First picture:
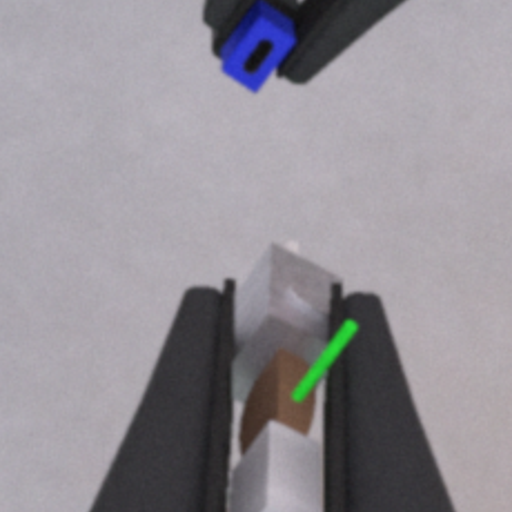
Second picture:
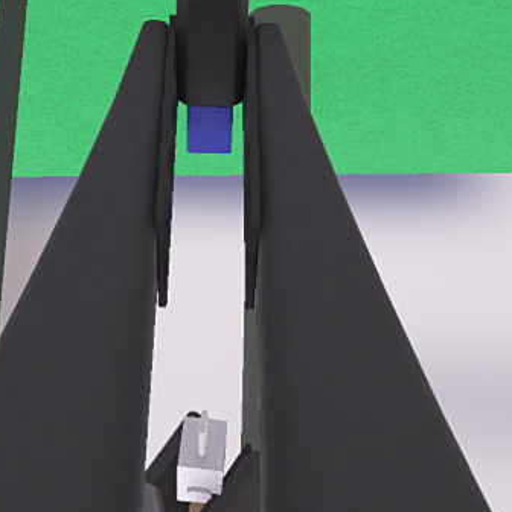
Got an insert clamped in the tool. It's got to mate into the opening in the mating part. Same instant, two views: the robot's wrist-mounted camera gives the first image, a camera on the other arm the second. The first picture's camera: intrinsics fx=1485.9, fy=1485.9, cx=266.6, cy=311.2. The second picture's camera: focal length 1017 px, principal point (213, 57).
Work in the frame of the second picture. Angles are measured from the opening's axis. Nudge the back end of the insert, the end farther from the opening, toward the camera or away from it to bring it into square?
Toward the camera
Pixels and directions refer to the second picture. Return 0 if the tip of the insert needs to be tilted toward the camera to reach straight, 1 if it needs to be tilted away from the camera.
1
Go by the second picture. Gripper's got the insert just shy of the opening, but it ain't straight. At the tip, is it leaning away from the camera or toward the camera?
Toward
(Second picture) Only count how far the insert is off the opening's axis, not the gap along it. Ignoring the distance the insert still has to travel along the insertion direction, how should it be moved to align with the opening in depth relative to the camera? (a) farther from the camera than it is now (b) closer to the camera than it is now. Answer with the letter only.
a
